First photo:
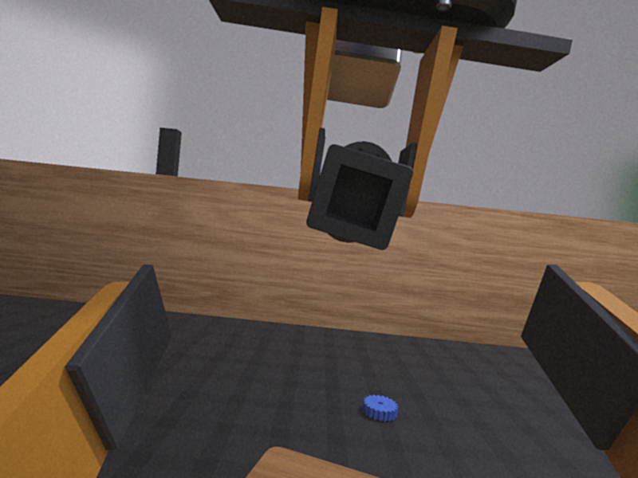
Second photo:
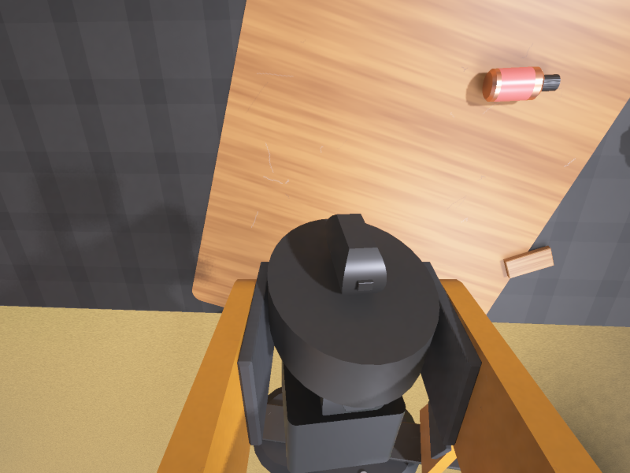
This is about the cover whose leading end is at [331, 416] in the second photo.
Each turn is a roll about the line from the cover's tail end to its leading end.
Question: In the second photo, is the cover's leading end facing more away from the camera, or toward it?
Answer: away

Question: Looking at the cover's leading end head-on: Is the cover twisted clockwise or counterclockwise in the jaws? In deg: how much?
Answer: 8° clockwise
